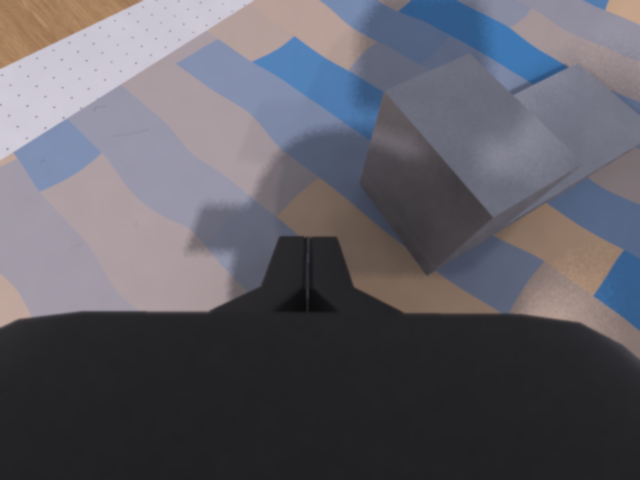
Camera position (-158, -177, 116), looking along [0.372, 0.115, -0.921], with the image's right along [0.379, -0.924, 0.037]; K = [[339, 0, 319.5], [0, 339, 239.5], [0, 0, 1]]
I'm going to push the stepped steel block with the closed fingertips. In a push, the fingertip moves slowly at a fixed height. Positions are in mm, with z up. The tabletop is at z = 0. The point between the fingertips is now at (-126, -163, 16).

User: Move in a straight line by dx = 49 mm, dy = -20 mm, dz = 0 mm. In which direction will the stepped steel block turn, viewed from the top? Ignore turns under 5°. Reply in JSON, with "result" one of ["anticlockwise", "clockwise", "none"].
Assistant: {"result": "clockwise"}

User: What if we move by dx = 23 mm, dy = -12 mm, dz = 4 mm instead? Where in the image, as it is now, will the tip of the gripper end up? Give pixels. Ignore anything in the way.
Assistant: (369, 210)

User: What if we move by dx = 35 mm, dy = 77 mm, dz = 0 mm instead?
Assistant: (155, 106)

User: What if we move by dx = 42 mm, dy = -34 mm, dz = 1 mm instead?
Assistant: (446, 192)

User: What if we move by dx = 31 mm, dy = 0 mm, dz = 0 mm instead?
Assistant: (342, 184)
